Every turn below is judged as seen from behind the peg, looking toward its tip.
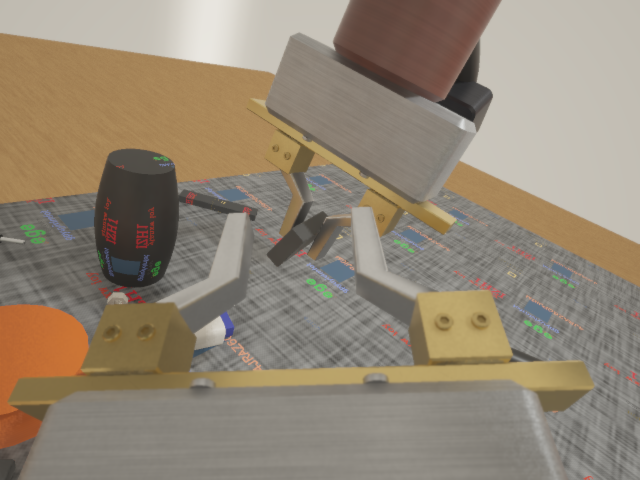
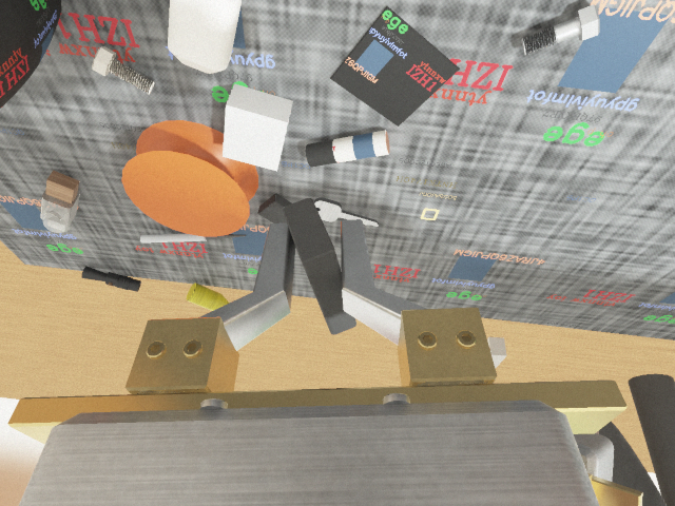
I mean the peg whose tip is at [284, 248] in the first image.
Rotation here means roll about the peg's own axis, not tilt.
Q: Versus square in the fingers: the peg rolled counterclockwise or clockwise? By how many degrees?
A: counterclockwise, 18.0°
